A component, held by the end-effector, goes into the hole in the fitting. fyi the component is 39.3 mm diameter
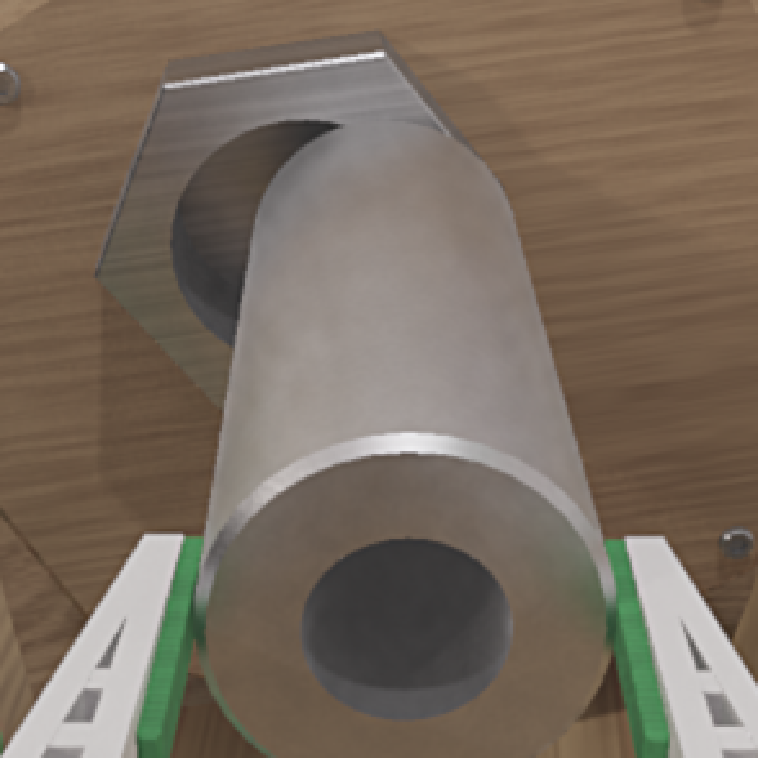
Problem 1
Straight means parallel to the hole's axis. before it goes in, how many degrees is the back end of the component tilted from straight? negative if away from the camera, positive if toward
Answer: +2°

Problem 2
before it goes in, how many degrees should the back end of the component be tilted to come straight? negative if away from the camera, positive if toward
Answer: -2°

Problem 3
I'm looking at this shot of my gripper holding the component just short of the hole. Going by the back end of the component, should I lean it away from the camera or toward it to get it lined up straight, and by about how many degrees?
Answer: Away from the camera, 2°

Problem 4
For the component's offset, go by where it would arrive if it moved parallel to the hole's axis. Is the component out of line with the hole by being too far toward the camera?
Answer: No

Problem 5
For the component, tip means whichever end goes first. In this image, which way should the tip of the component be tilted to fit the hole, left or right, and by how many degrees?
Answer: Left, 2 degrees

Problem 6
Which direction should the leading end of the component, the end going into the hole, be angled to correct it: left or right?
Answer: left

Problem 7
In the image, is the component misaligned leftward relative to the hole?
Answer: No

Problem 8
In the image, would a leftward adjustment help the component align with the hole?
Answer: Yes

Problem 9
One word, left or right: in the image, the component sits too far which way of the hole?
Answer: right
